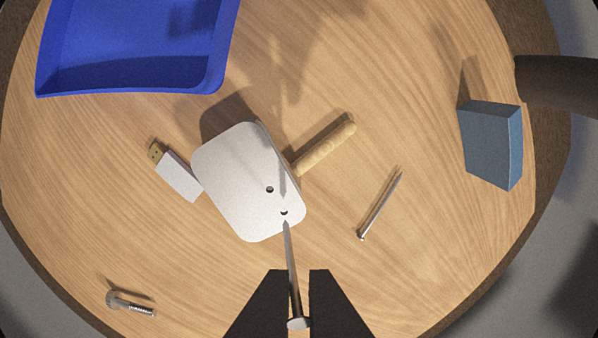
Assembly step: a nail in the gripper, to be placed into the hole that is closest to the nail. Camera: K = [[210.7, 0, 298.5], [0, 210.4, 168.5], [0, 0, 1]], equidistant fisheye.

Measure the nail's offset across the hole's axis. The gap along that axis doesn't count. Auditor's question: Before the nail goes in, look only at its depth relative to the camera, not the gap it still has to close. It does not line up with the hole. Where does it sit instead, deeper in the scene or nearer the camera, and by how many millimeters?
Nearer the camera, 1.3 mm
